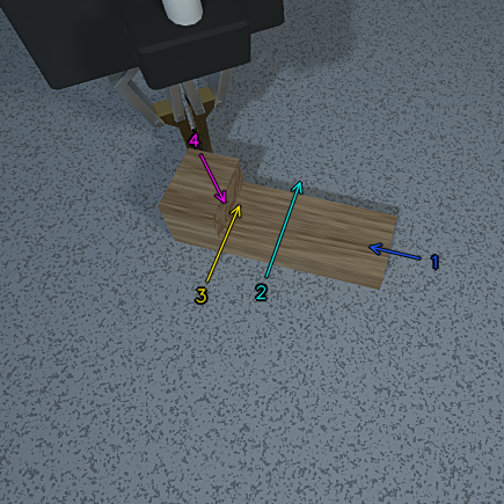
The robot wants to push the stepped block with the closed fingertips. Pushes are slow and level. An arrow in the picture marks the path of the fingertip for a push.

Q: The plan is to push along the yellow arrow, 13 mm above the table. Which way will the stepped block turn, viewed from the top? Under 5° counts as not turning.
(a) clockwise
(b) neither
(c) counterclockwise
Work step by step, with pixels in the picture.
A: The push goes from [207, 281] to [239, 206].
In the picture, it goes mostly up.
The center of mass is at [265, 220].
The push's line passes left of the center of mass.
Pushing up, left of the center of mass, turns it clockwise.
Answer: a
